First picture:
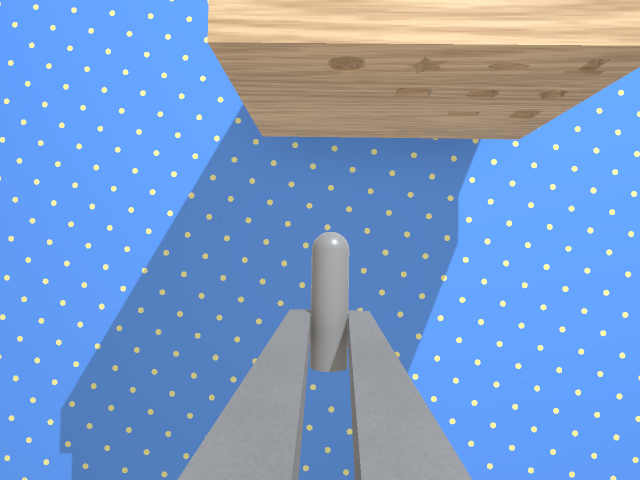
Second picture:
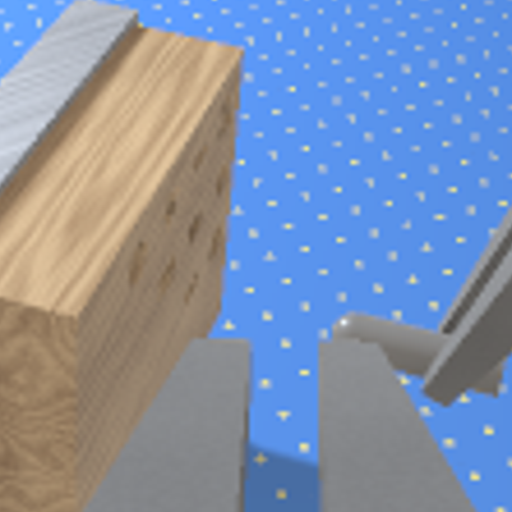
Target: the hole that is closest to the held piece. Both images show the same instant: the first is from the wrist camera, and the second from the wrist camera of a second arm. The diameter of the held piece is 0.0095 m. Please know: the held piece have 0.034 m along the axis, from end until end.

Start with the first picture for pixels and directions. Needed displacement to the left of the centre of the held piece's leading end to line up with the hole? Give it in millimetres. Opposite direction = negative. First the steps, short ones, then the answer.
Tip at (330,232), hole at (346,65)
Gap along the axis ≈ 42.2 mm
Pushed straight in, it lands at (333,67)
Its miss has a component of 12.7 px to the left
Scale that way ≈ 3.94 px/mm
Offset = 12.7 / 3.94 = 3.2 mm
So: -3.2
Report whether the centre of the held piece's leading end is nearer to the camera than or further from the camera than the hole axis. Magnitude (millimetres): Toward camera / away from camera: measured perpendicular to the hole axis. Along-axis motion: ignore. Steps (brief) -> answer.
The first picture: tip at (330,232), hole at (346,65)
The second picture: tip at (332,330), hole at (137,263)
Let g be the gap along the axis, d the offset away from the first picture's camera, and s the offset to the right in the first picture
s ≈ -3.2 mm
In the first picture it looks 39.7 mm out along the axis: 0.93 g + 0.37 d + 0.01 s = 39.7
In the second picture it looks 3.3 mm across the axis (down is positive): 0.74 d - 0.67 s = 3.3
Solving: g = 42.1 mm, d = 1.6 mm
So: 1.6 mm further
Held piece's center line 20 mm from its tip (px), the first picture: (329,311)
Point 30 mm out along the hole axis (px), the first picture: (344,183)
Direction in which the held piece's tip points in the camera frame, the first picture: [0.02, -1.00, 0.03]
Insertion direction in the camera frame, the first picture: [0.02, -1.00, 0.03]
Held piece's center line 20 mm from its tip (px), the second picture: (431,355)
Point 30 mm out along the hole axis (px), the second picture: (278,299)
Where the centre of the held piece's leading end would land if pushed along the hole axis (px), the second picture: (132,279)
